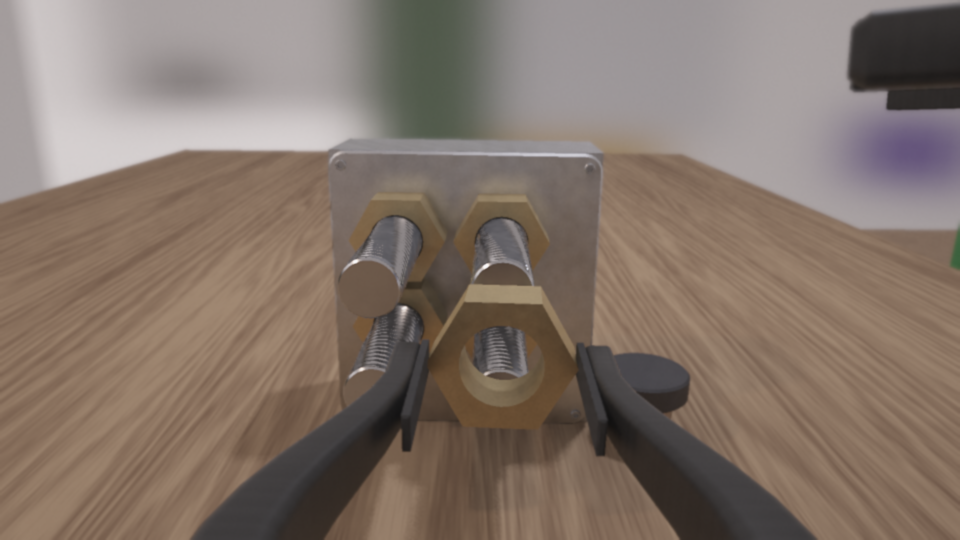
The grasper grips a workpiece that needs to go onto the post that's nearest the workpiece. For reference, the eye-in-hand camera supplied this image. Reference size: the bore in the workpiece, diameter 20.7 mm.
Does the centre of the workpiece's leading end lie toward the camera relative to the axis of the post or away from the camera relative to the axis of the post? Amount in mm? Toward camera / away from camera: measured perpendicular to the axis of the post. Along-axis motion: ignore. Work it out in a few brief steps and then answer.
Leading end at (503, 343), post at (502, 291)
Gap along the axis ≈ 26.4 mm
Pushed straight on, it lands at (503, 309)
Its miss has a component of 17.8 px away from the camera
Scale that way ≈ 3.13 px/mm
Offset = 17.8 / 3.13 = 5.7 mm
Final answer: 5.7 mm away

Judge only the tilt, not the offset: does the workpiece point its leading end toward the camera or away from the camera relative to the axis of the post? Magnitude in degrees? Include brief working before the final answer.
If it were straight, the workpiece would be seen about 23° from end-on
It's seen about 19° from end-on
Its back end leans 23 - 19 = 4° toward the camera, so its leading end points away from the camera
Final answer: 4 degrees away

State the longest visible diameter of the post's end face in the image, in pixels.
60

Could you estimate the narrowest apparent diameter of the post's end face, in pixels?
57

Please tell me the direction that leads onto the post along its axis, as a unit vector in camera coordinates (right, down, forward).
[0.03, -0.29, 0.96]

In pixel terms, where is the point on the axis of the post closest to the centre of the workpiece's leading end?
(503, 323)

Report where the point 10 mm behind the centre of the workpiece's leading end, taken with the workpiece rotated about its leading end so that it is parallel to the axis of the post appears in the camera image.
(504, 359)
